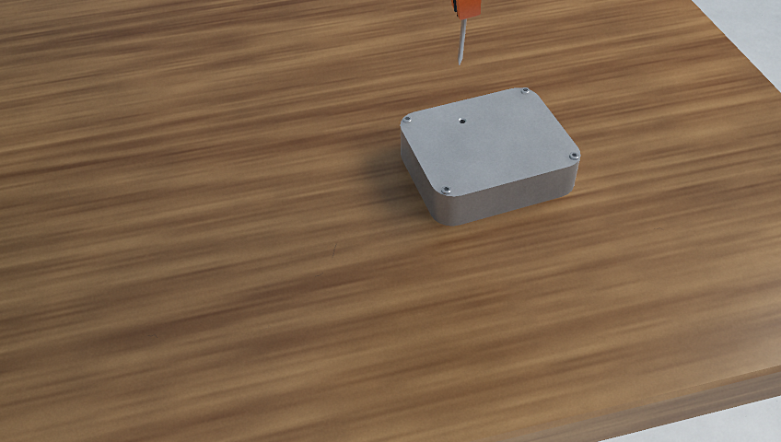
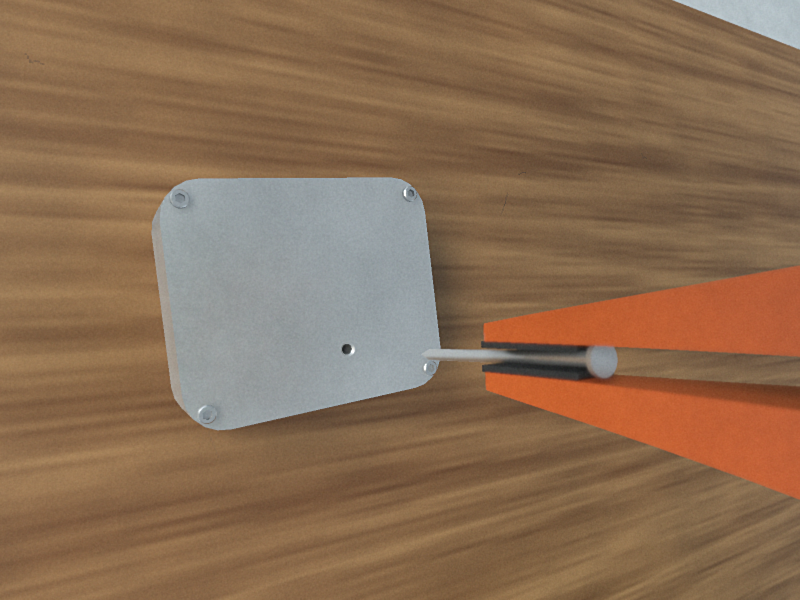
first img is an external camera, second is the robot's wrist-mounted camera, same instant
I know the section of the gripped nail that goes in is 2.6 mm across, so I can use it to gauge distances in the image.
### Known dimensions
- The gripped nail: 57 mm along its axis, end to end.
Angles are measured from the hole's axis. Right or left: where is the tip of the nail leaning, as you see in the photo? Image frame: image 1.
left
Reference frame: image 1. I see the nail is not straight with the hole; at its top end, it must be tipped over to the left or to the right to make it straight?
It must be tipped to the left.
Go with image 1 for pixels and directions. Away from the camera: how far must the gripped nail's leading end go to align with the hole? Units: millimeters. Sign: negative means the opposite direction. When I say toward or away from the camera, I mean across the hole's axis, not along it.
1.3
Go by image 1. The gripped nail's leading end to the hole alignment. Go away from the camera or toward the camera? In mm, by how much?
Away, 1.3 mm
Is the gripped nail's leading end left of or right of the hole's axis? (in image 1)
Left
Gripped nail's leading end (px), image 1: (459, 64)
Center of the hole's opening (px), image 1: (462, 120)
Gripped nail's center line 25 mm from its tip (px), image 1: (463, 23)
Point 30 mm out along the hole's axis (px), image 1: (464, 75)
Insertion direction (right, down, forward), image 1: [0.02, 0.67, 0.74]
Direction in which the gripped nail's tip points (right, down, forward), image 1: [-0.02, 0.65, 0.76]
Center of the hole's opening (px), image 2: (347, 349)
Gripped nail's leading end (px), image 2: (422, 354)
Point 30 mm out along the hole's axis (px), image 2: (395, 354)
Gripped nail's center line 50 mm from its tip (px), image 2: (569, 358)
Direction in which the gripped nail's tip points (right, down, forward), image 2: [-0.46, 0.07, 0.88]
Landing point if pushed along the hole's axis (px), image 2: (357, 347)
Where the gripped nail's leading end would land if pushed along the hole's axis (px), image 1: (456, 122)
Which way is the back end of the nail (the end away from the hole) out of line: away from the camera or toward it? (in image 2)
Toward it
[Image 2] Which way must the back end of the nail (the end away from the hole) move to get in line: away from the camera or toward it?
Away from the camera
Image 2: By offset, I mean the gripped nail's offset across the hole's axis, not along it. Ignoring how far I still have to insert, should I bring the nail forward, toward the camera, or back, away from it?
I should bring it forward.
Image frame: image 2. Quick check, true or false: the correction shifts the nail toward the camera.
True
